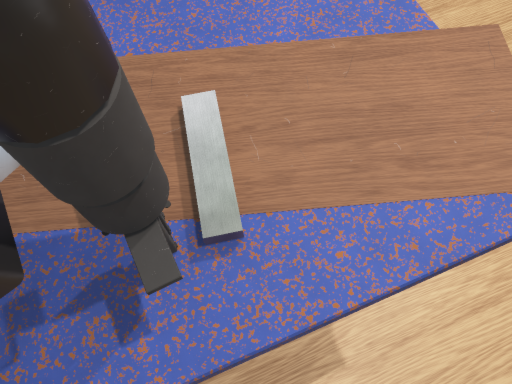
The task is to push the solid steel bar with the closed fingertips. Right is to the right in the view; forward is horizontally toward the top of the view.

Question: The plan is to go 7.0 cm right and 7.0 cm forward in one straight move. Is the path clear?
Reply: No
